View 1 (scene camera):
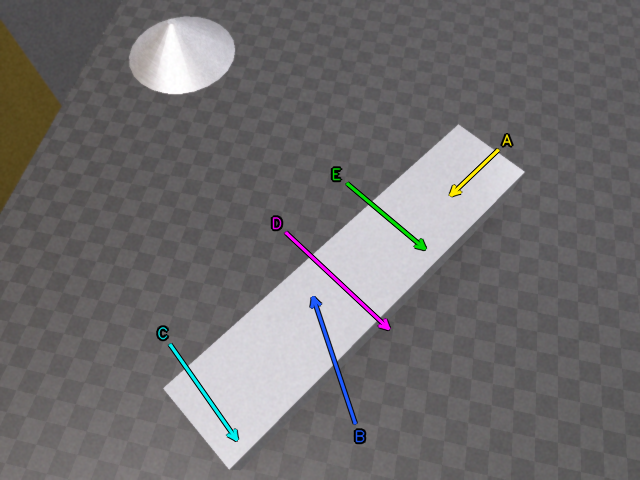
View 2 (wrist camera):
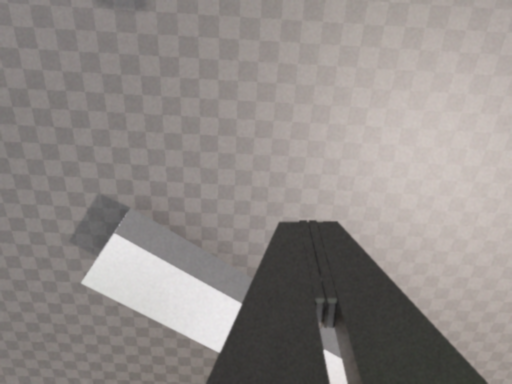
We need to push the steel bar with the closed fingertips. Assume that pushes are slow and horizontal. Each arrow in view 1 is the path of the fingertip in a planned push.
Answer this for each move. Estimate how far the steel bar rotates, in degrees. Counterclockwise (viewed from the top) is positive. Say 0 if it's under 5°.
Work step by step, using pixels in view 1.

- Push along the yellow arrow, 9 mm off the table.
Center of mass: (360, 280)
Path: (497, 150) to (451, 194)
Looking along the push, its line passes 1 mm right of the center of mass.
That leaves almost no lever to turn it.
Answer: 0
